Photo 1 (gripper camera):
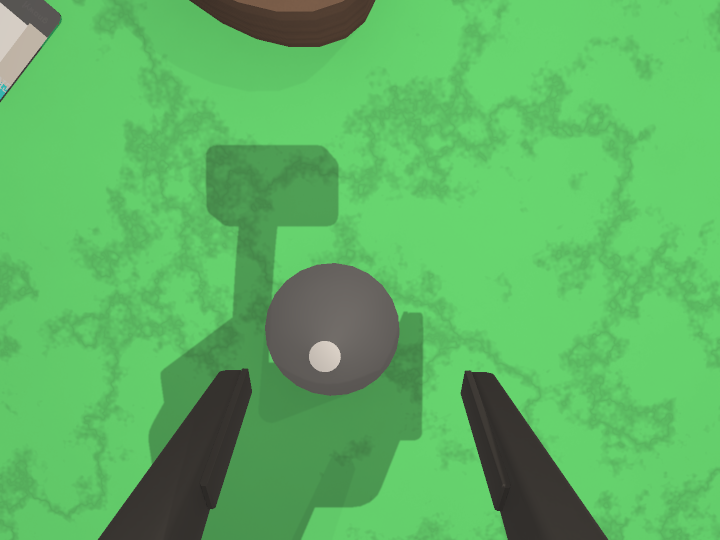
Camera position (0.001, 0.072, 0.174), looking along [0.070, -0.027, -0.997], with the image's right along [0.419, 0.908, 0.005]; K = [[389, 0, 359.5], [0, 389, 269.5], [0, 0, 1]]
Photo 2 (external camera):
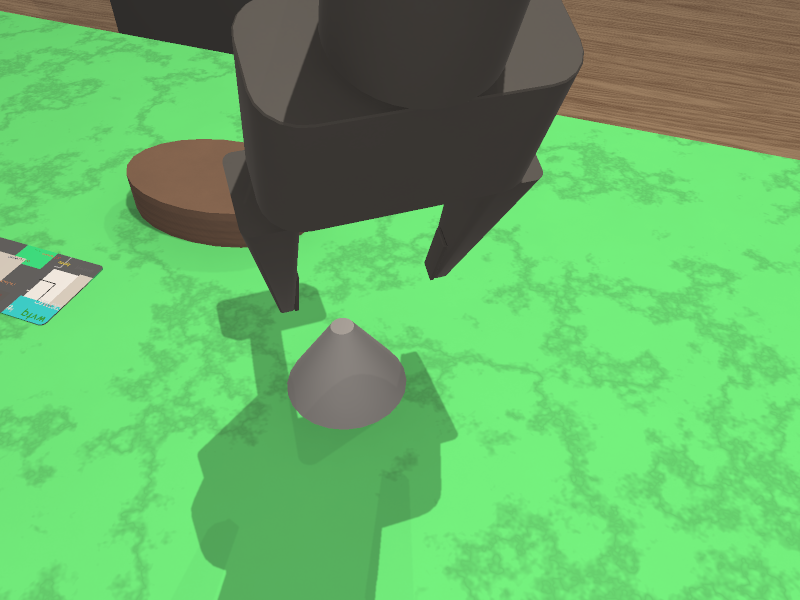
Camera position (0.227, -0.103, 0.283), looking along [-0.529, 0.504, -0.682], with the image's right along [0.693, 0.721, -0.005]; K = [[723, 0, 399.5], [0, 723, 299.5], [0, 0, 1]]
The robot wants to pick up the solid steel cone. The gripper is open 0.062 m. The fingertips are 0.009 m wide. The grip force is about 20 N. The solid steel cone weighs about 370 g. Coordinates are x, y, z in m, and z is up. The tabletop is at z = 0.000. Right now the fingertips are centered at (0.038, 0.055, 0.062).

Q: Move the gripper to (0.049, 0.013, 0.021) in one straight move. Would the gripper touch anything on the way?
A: No
